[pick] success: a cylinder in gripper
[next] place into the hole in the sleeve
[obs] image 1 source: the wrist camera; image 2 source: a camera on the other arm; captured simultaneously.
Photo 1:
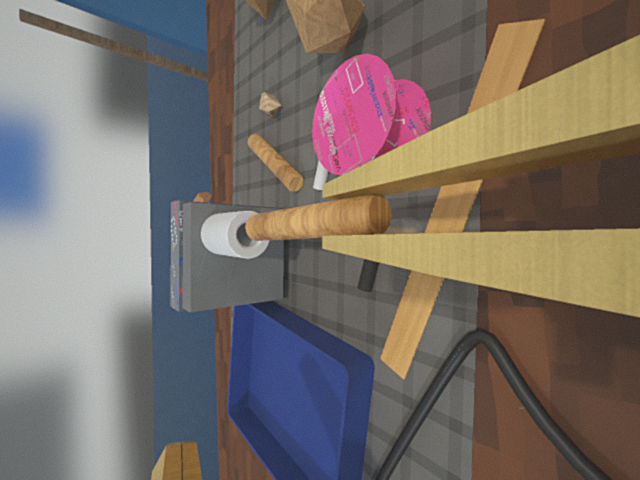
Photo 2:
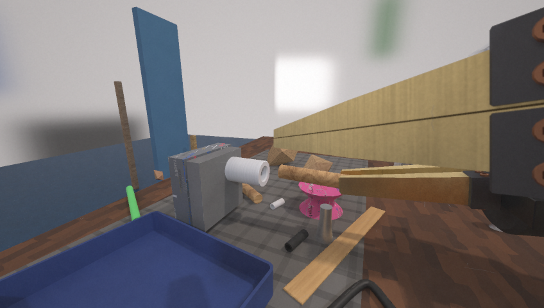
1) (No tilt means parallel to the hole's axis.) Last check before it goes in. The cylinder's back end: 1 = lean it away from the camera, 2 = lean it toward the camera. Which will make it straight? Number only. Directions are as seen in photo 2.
2

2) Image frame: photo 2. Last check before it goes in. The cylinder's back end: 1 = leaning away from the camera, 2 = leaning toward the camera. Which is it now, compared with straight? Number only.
1

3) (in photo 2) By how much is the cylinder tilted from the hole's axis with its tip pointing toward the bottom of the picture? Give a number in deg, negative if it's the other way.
-1

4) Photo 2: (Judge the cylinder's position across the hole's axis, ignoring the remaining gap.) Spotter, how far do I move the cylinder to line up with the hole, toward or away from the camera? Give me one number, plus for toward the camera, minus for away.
+2.3 mm

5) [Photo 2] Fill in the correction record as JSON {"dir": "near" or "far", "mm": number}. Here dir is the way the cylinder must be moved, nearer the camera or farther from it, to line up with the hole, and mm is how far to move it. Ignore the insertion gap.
{"dir": "near", "mm": 2.3}
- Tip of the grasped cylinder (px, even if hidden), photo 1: (256, 227)
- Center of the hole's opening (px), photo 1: (249, 234)
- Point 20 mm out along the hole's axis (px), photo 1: (265, 235)
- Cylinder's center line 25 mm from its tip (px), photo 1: (281, 224)
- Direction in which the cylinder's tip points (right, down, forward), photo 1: [-0.67, 0.03, 0.74]
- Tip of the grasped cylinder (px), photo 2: (279, 171)
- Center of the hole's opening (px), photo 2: (264, 173)
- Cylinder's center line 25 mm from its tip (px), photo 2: (301, 174)
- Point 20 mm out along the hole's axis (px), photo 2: (280, 176)
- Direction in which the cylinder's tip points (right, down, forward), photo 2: [-0.93, -0.13, 0.34]
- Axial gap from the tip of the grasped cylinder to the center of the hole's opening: 17.5 mm
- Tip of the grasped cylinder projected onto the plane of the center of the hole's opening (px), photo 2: (266, 169)
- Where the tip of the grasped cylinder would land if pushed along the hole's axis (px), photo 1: (243, 227)

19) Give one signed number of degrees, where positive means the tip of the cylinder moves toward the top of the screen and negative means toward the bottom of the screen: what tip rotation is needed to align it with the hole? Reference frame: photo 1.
3
